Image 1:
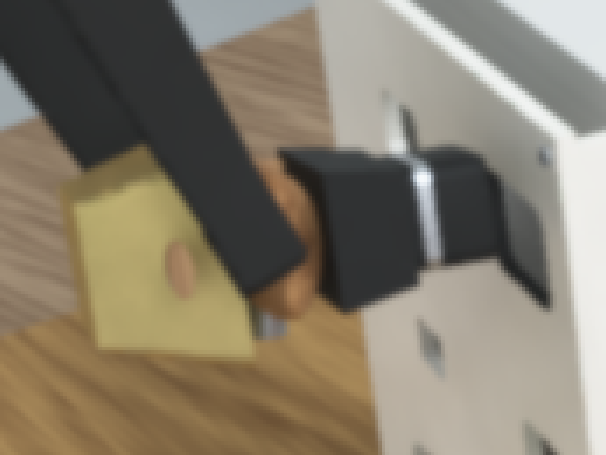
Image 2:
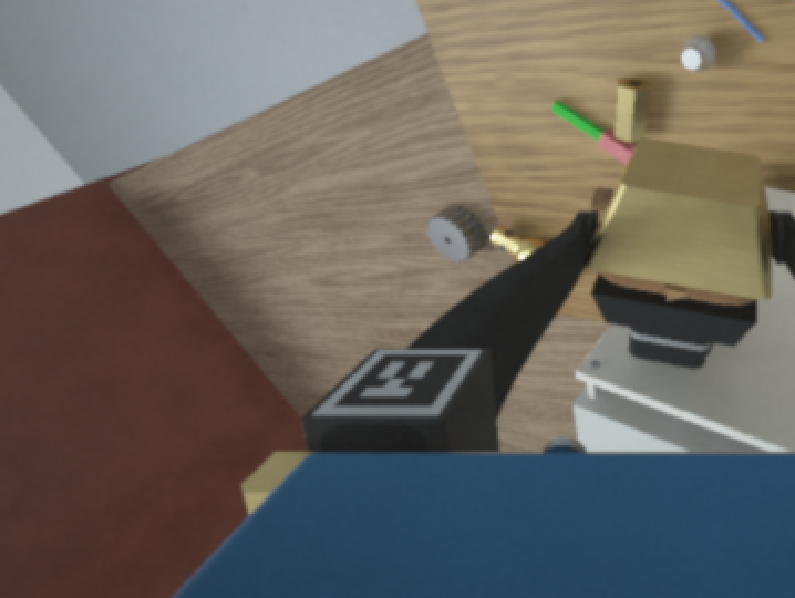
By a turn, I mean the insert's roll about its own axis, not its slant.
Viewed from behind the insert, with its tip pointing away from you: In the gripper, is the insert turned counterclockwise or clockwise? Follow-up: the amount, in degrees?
9° clockwise

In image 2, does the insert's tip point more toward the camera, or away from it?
Away
